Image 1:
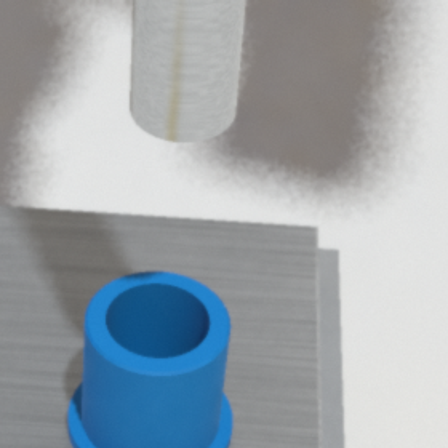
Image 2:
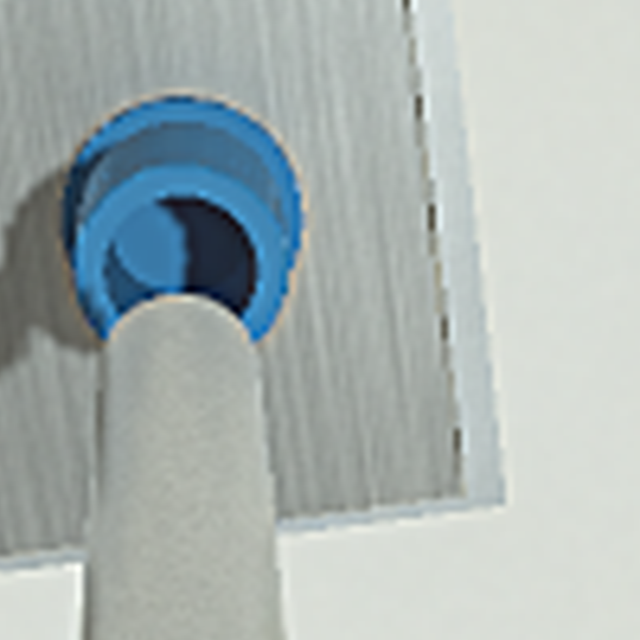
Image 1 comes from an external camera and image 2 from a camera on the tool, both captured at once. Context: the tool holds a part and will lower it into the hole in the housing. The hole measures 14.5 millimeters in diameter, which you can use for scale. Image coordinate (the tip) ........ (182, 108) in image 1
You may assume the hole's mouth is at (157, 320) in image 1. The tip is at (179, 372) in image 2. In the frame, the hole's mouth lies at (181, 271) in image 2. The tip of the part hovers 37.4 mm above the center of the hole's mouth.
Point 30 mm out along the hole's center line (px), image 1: (170, 153)
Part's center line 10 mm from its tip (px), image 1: (186, 41)
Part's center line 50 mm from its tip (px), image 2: (182, 600)
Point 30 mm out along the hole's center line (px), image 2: (179, 359)
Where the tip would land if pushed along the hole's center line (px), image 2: (181, 260)
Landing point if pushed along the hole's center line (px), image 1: (165, 321)
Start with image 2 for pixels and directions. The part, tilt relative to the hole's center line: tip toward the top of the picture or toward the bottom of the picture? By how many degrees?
Up, 1 degree
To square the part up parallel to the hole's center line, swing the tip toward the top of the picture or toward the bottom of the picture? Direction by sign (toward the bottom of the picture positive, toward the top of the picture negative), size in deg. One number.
1
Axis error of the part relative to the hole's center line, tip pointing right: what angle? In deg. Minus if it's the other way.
0
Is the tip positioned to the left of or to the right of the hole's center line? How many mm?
0 mm
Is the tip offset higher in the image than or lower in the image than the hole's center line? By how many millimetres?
Higher, 1 mm
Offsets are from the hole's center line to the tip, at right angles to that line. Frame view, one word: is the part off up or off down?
up
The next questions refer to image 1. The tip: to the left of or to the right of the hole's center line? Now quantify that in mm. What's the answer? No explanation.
Right, 1 mm
